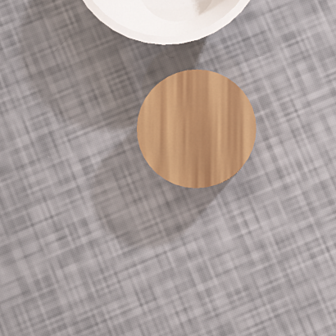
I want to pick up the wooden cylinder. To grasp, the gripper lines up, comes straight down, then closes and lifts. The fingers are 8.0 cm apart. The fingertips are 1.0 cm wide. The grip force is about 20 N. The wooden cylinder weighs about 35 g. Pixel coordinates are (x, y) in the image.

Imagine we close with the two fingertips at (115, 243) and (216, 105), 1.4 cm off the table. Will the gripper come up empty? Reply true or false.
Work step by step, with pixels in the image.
Way in: a finger hits the wooden cylinder at (209, 92).
Answer: true
